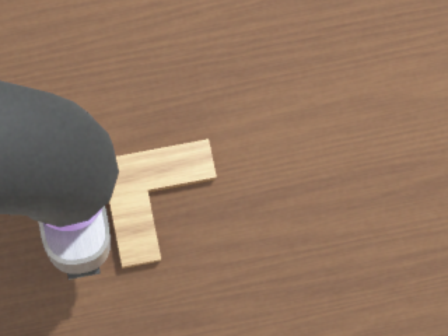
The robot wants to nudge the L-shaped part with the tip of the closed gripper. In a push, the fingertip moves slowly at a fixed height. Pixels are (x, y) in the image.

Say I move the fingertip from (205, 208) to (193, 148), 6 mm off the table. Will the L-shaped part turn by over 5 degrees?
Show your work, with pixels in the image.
In the image, it goes mostly up.
The center of mass is at (149, 193).
The push's line passes right of the center of mass.
Pushing up, right of the center of mass, turns it counterclockwise.
Answer: Yes.
